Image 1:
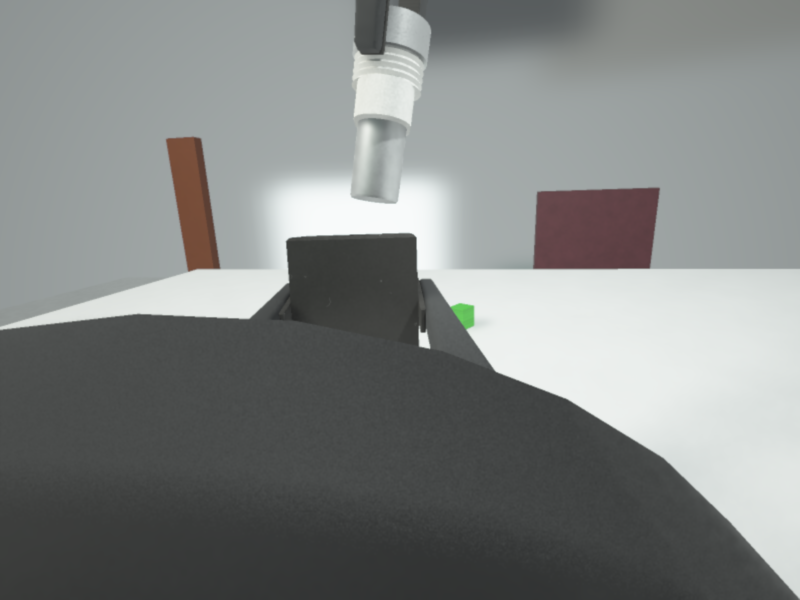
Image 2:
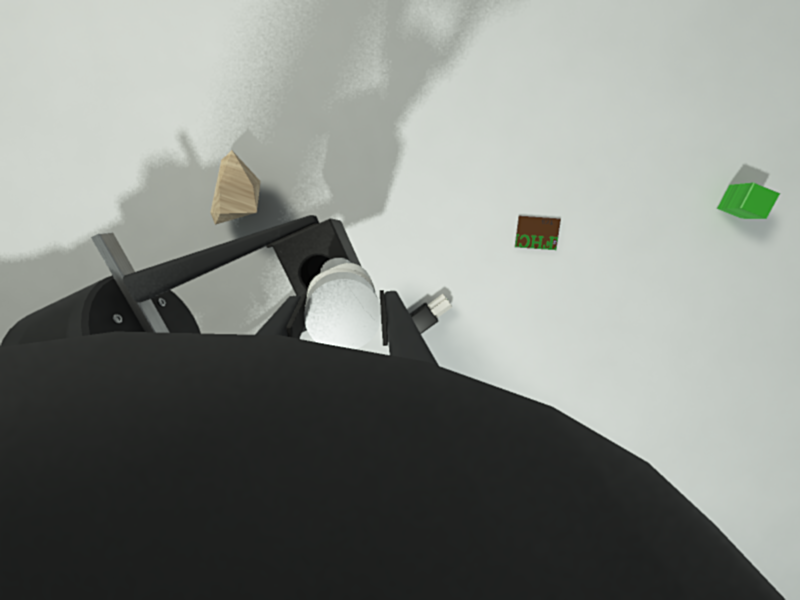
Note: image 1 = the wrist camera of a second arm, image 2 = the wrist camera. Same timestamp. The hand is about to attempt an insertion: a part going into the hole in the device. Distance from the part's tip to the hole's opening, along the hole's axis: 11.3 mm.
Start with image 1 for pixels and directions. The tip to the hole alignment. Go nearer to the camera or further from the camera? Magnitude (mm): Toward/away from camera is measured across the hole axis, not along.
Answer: nearer, 9 mm
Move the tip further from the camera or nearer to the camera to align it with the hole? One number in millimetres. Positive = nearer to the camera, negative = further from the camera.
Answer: 9
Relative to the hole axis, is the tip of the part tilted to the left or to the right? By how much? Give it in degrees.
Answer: left, 9°
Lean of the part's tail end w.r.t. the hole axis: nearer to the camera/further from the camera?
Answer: further
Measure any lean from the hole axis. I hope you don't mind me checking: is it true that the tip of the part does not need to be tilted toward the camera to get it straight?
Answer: Yes
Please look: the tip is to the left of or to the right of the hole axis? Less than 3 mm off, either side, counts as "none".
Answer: right
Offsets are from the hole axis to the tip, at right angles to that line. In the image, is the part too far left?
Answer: No
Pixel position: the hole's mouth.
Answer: (362, 234)
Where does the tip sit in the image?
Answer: (374, 200)
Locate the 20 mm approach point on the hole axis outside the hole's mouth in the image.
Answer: (359, 170)
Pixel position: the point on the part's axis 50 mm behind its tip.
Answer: (391, 45)
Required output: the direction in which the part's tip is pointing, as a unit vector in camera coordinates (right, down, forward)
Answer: [-0.12, 0.99, 0.12]
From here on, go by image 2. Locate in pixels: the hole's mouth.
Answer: (318, 273)
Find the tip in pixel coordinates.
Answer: (338, 275)
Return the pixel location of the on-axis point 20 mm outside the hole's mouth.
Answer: (312, 278)
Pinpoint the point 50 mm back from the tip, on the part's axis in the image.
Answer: (342, 310)
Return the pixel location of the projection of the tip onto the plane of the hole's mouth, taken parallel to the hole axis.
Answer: (340, 272)
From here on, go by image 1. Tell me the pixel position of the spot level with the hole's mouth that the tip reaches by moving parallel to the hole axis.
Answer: (375, 233)
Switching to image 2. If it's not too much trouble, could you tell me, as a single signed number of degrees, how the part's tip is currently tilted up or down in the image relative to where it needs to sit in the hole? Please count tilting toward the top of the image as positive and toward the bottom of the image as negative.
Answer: +7°
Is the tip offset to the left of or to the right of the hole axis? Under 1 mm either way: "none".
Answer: right
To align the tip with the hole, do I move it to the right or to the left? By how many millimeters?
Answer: left, 10 mm
